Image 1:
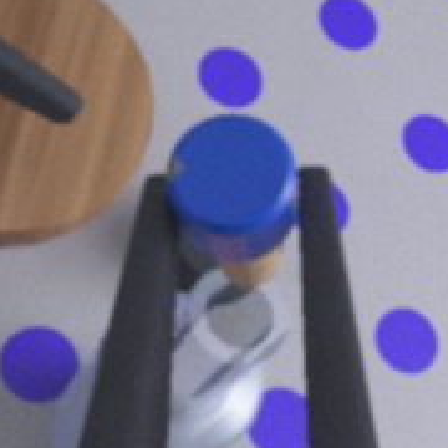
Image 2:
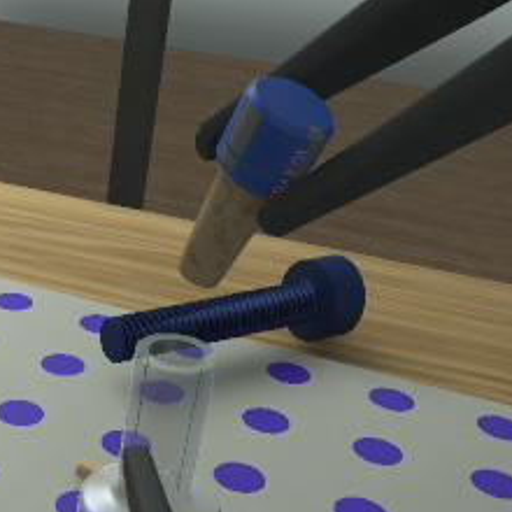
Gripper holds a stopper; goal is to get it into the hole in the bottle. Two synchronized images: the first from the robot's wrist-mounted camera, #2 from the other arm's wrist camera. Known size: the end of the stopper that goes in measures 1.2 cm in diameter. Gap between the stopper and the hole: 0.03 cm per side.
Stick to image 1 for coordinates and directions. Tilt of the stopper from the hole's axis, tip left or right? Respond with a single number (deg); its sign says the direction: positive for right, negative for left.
20.8
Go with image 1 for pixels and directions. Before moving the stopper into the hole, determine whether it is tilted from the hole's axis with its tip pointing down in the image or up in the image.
Up
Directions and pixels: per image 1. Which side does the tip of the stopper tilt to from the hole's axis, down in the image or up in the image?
Up
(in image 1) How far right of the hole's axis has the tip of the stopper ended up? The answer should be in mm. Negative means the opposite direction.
-5
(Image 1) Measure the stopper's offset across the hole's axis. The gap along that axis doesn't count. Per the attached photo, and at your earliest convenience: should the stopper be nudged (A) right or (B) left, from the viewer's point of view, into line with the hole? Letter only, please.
A
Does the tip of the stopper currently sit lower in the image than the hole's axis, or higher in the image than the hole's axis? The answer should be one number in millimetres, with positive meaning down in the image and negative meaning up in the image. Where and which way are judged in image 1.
-2
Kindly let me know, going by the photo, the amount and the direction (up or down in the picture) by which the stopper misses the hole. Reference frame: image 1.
Up, 2 mm
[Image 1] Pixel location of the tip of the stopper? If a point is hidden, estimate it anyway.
(249, 259)
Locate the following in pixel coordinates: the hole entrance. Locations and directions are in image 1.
(239, 314)
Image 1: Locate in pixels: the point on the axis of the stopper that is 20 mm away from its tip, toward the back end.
(240, 216)
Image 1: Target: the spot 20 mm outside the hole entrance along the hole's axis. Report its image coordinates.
(275, 277)
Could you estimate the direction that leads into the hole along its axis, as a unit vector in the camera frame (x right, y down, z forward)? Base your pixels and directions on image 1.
[-0.36, 0.33, 0.87]
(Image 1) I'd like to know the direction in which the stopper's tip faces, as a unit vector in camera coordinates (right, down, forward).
[0.00, 0.29, 0.96]
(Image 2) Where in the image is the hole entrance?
(176, 352)
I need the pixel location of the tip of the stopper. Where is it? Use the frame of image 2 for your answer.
(198, 271)
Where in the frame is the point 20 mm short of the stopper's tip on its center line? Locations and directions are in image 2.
(245, 189)
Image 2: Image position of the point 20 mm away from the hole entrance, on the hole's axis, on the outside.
(191, 266)
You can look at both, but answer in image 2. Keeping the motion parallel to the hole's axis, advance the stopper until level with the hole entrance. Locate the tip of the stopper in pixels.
(181, 364)
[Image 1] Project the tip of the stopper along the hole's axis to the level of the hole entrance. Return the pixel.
(213, 300)
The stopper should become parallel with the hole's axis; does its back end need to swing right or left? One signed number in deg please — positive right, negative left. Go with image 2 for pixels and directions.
-16.5
